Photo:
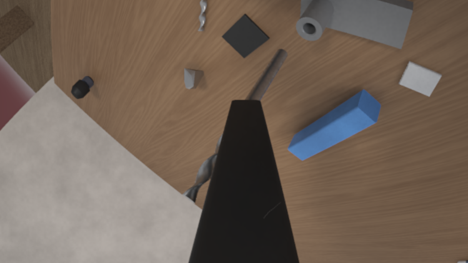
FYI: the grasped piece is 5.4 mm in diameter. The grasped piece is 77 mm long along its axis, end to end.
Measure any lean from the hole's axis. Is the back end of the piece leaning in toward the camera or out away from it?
away
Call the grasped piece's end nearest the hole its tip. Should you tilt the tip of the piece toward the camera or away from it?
away
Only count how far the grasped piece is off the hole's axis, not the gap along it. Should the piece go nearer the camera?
Yes
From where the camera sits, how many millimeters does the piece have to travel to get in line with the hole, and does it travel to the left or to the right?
4.4 mm, to the right
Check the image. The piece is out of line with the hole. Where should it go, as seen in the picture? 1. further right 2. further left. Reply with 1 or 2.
1
